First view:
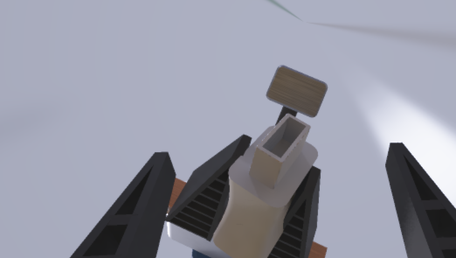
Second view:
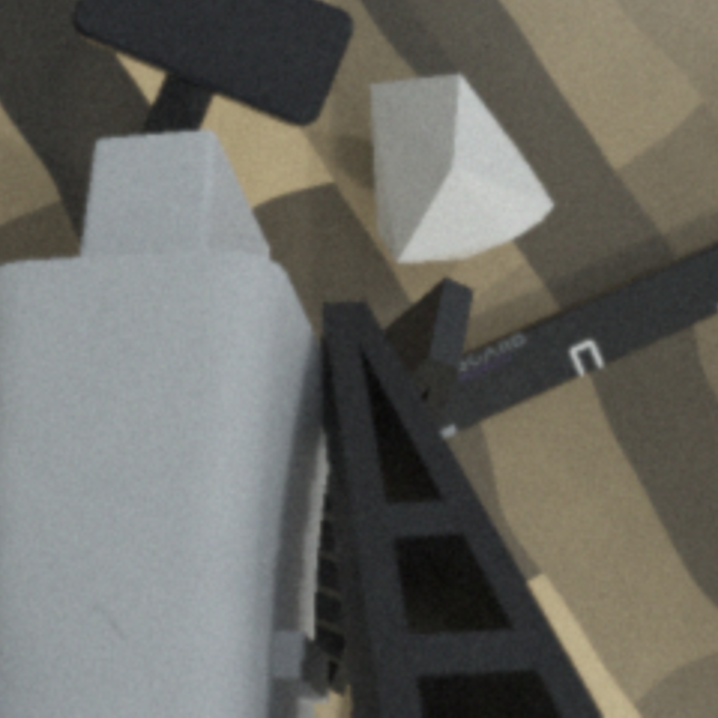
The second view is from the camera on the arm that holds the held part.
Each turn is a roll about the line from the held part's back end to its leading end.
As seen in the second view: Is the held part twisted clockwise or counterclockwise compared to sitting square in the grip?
counterclockwise
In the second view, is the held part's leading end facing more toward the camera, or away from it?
away
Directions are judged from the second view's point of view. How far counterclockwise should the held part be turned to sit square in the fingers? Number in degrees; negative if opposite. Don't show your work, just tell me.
-13.3
